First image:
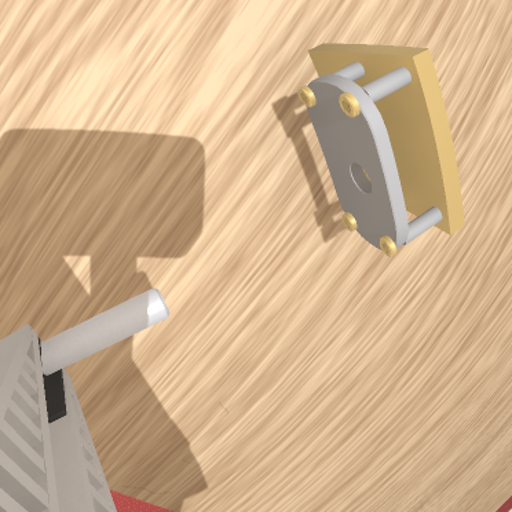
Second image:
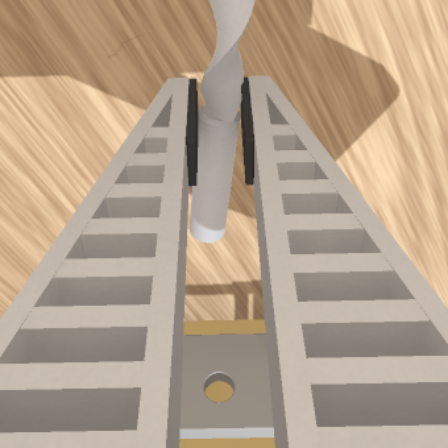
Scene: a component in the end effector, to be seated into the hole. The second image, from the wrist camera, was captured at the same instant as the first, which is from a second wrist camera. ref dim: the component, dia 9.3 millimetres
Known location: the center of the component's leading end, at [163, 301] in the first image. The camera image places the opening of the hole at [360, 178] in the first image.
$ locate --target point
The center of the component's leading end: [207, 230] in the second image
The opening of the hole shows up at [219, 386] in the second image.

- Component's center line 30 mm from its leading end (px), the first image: [68, 347]
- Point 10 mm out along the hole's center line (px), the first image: [336, 193]
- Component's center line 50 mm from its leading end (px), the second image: [223, 72]
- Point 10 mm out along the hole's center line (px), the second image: [218, 368]
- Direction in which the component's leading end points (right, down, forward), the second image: [-0.08, 0.82, 0.56]
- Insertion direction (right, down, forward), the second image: [0.02, 0.85, 0.52]
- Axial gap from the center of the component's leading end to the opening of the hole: 70.6 mm
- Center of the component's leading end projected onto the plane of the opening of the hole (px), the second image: [213, 387]
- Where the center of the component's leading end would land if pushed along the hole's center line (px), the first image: [362, 184]

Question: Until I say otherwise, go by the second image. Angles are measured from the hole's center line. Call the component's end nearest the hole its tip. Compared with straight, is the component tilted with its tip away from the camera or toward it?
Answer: It's tilted with its tip away from the camera.

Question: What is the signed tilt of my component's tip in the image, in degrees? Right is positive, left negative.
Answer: -6°

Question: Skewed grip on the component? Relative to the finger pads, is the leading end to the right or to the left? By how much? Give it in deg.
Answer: Left, 6°

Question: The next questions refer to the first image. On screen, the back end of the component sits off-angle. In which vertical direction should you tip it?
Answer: Down

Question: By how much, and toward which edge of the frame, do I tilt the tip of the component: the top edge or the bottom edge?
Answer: 4° toward the top edge
